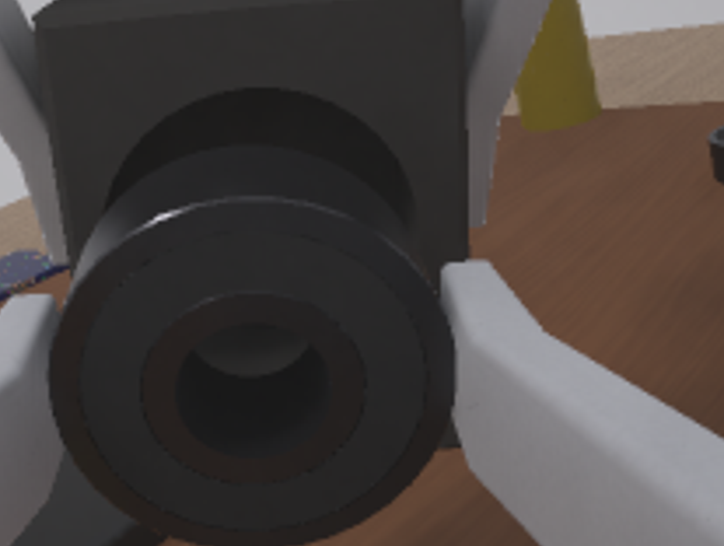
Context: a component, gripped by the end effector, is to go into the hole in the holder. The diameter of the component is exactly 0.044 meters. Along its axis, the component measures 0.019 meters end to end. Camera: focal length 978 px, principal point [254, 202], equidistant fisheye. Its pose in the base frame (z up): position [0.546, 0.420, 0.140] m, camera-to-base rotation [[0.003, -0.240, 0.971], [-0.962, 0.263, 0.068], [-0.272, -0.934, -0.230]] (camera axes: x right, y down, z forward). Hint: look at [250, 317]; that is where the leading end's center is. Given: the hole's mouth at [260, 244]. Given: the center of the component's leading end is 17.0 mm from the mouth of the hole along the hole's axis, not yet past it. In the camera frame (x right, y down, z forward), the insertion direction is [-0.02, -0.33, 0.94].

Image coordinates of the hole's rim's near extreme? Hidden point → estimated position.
[251, 87]
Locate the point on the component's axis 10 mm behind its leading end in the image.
[251, 355]
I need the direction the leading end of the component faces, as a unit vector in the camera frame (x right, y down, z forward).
[-0.02, -0.33, 0.94]
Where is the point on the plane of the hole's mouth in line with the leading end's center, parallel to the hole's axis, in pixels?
[247, 263]
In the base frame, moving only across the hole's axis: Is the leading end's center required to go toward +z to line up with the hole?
yes
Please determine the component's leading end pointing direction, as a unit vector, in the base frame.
[1.00, 0.00, 0.10]
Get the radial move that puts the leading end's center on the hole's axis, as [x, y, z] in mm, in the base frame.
[-0.2, -2.5, 2.2]
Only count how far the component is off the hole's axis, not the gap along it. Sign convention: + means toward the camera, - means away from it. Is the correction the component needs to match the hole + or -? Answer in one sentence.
The correction is +.
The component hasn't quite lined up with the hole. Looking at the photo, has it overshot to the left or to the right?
It has overshot to the left.
